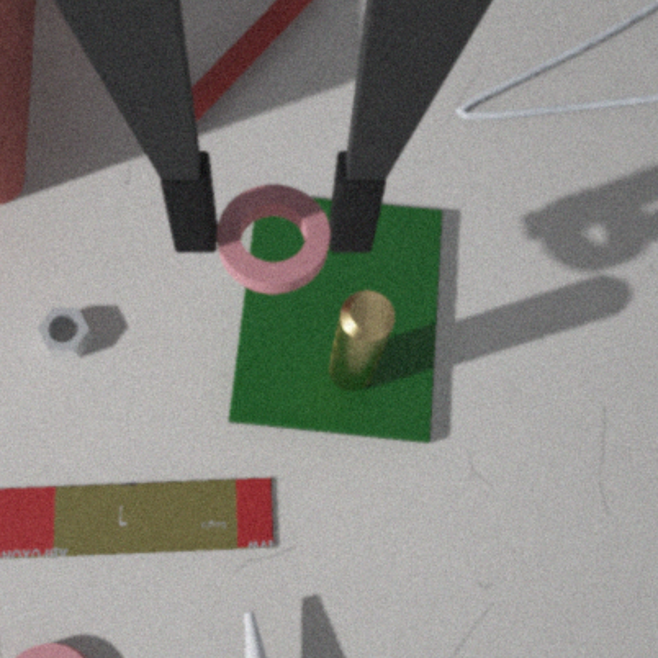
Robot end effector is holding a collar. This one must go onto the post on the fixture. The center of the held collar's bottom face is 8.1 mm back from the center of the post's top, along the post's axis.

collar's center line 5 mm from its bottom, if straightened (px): (273, 234)
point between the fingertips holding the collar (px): (273, 237)
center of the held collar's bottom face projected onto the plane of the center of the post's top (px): (273, 260)
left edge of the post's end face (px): (349, 310)
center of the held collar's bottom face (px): (273, 244)
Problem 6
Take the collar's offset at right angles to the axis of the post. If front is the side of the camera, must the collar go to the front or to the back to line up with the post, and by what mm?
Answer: To the front, 10.0 mm.
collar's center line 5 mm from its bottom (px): (273, 233)
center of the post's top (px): (368, 312)
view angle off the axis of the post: 23°
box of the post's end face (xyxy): [349, 295, 387, 330]
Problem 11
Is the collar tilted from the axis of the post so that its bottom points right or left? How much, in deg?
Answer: 0°
